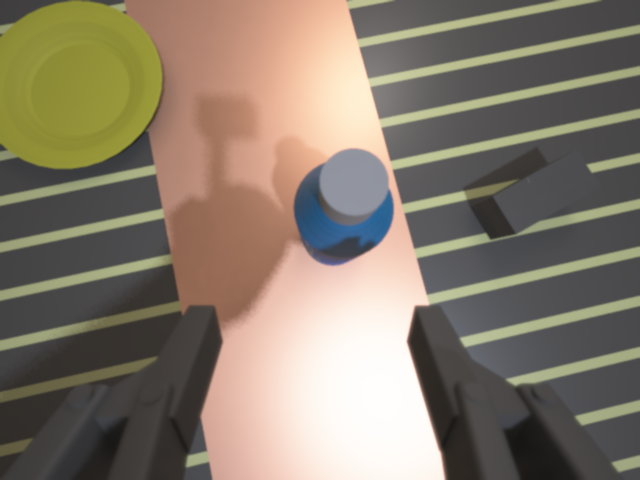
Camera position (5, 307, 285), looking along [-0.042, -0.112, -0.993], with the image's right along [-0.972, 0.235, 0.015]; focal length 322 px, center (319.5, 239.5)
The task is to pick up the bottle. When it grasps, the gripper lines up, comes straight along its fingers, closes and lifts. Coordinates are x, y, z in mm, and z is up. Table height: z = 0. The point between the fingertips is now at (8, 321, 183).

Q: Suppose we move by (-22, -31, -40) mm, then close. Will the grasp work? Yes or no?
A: No

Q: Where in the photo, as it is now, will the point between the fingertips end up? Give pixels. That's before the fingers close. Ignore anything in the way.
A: (346, 231)
